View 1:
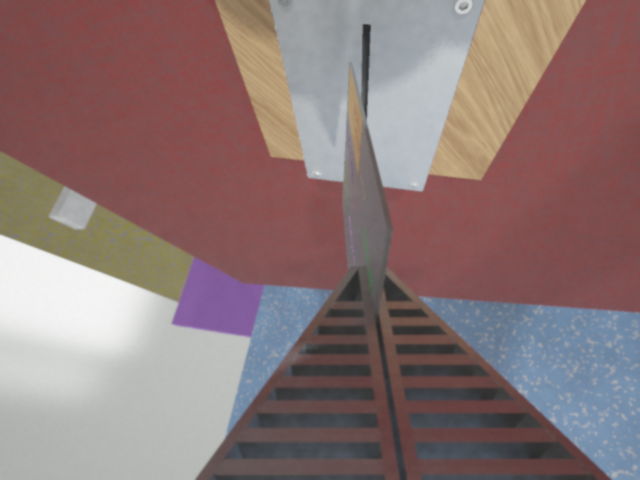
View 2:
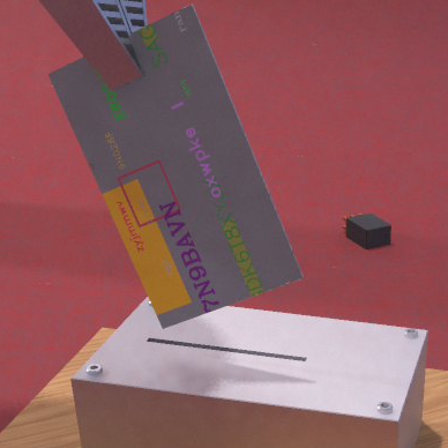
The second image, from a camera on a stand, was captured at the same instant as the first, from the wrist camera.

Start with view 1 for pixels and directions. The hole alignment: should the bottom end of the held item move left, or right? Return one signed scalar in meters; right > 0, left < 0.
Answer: 0.0033
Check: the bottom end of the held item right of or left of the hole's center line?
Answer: left
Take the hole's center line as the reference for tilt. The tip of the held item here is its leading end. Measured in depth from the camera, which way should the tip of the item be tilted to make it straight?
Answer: Toward the camera
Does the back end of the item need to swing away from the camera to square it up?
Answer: Yes
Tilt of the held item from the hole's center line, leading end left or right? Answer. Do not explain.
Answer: left
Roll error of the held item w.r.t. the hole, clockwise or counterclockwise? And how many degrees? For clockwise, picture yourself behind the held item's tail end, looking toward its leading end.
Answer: clockwise, 3°
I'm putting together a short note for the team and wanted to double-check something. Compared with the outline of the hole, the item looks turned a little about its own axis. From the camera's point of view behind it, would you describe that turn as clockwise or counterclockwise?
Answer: Clockwise
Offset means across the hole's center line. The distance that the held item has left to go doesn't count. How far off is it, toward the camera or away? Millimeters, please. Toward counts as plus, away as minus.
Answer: -4.5 mm
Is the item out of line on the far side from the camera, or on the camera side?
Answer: On the far side from the camera, 4.5 mm.
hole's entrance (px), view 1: (364, 93)
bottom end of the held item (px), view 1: (346, 140)
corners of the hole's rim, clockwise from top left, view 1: (362, 23), (371, 24), (366, 140), (360, 140)
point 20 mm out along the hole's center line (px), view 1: (356, 135)
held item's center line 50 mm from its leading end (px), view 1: (357, 223)
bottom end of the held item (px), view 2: (231, 304)
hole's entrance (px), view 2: (226, 349)
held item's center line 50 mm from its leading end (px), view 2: (167, 155)
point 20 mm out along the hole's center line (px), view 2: (223, 295)
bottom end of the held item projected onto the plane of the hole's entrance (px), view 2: (234, 356)
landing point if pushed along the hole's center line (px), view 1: (354, 100)
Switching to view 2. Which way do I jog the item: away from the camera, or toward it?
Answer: away
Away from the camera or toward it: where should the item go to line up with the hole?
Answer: Away from it
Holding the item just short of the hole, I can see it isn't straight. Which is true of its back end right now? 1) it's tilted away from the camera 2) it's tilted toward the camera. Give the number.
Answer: 1
